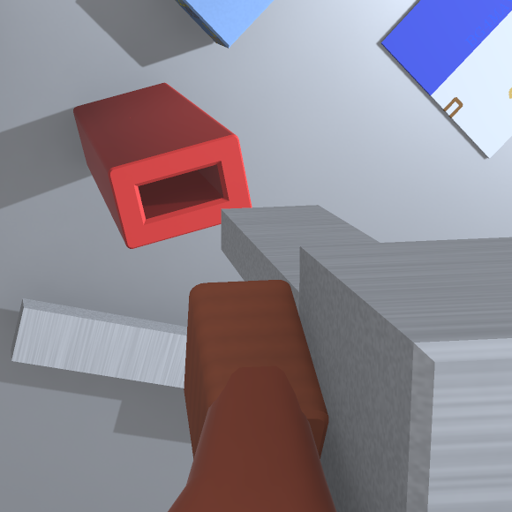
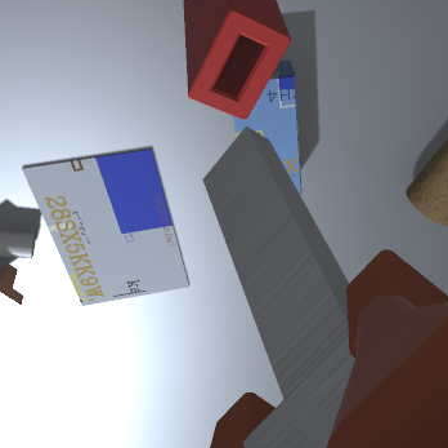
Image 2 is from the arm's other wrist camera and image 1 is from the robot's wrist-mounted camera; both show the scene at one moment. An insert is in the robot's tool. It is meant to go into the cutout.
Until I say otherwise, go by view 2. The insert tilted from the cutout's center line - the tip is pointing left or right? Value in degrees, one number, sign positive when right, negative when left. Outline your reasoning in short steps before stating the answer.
Tip at [235, 159]
50 mm back along its center line: [302, 305]
If it were straight, that would be at [259, 312]
The difference has a component of 44.3 px right
At about 5.49 px/mm, that's 44.3 / 5.49 = 8.1 mm
Its rear end leans asin(8.1 / 50) = 9° that way, so its tip points left
Answer: -9
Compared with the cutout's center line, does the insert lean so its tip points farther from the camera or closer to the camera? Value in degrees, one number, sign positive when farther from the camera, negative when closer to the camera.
-1
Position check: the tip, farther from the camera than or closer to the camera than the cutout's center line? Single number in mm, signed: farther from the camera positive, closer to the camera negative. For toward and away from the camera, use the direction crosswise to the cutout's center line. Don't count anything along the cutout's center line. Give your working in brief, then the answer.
View 2: tip at [235, 159], cutout at [239, 68]
View 1: tip at [269, 227], cutout at [182, 193]
Let g be the gap along the axis, d the offset away from view 2's camera, and s the offset to the right in view 2
s ≈ -4.9 mm
In view 2 it looks 21.2 mm out along the axis: 0.44 g + 0.9 d + 0.03 s = 21.2
In view 1 it looks 8.2 mm across the axis (right is positive): 0.99 d - 0.17 s = 8.2
Solving: g = 33.3 mm, d = 7.4 mm
Answer: 7.4
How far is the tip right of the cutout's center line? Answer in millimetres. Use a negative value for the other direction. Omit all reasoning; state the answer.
-4.9
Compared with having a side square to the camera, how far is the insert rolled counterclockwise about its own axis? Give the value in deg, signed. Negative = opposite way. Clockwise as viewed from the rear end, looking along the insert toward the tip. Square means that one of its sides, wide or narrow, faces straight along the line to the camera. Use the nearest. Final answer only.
31
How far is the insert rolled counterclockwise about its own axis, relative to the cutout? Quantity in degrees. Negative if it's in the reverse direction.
-12
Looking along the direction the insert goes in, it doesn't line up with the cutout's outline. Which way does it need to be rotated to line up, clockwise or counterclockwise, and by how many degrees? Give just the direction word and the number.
counterclockwise 12
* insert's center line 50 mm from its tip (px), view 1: [353, 301]
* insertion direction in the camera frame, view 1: [-0.14, -0.34, 0.93]
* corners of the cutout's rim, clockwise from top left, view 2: [240, 35], [265, 47], [237, 99], [213, 89]
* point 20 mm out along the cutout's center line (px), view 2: [246, 102]
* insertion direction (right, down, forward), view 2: [-0.20, -0.60, 0.77]
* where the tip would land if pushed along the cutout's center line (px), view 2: [226, 94]
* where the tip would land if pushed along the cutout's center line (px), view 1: [221, 180]
